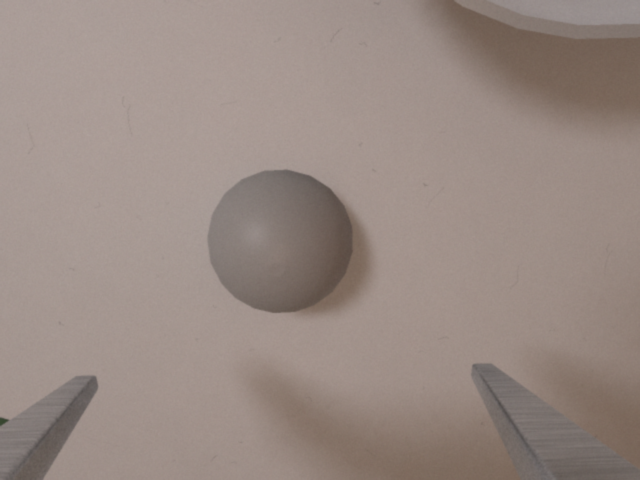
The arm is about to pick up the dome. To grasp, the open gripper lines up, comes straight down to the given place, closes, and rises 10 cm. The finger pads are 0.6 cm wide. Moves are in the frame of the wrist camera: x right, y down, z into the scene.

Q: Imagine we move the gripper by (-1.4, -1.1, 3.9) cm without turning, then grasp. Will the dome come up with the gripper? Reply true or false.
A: false

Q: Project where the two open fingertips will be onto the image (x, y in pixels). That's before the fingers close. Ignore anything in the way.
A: (111, 319) and (399, 310)

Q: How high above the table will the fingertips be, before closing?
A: 1.4 cm

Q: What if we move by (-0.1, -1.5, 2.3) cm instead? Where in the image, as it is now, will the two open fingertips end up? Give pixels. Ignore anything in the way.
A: (127, 317) and (446, 308)

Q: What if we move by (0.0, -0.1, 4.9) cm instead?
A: (158, 341) and (430, 333)
